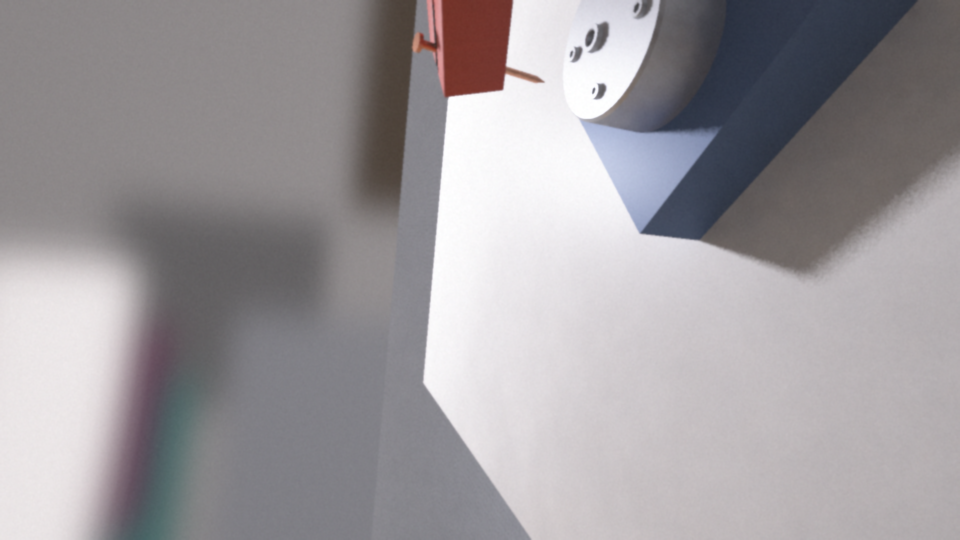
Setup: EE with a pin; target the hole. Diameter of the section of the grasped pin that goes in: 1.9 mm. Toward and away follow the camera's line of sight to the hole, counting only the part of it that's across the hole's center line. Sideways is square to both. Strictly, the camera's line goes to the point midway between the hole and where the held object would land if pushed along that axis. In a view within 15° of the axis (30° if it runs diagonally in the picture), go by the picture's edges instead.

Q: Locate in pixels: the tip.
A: (544, 82)
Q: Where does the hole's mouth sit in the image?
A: (589, 37)
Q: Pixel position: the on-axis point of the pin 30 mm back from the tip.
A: (437, 48)
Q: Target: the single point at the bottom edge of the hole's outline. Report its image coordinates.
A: (587, 45)
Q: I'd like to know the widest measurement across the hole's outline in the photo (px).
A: 18 px
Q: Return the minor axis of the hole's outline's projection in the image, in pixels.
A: 7 px
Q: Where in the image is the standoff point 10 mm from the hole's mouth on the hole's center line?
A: (558, 28)
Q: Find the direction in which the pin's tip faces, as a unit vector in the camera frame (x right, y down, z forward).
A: [0.87, 0.06, 0.49]
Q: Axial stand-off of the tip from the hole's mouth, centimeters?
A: 1.62 cm
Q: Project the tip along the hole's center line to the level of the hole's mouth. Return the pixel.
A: (598, 94)
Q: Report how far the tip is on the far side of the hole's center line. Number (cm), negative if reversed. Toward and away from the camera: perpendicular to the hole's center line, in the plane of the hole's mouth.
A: -1.45
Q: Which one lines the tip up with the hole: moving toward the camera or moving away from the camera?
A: away
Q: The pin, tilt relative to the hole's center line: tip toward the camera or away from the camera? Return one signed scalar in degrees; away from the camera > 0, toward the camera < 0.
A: 8
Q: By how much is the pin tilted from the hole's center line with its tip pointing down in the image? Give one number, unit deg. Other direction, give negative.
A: 4
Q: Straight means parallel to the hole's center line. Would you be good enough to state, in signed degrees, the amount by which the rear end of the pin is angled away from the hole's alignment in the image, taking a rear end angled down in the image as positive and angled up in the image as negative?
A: -4°
